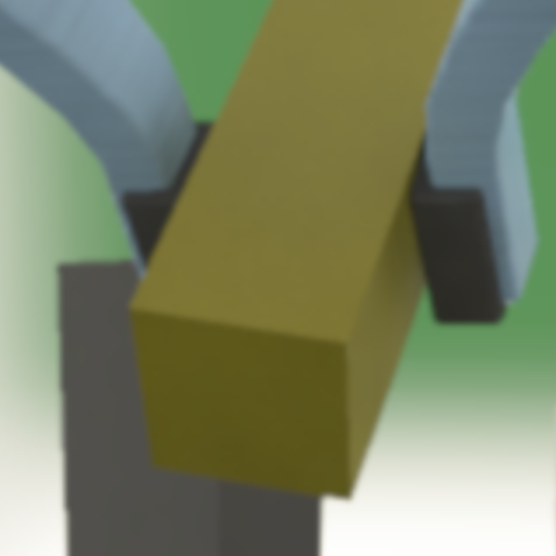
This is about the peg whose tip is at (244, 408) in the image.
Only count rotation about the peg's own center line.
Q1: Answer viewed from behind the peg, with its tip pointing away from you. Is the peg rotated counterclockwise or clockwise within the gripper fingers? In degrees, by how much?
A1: 11° counterclockwise
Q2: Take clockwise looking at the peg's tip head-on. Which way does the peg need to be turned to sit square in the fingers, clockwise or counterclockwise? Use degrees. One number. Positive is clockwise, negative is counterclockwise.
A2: -11
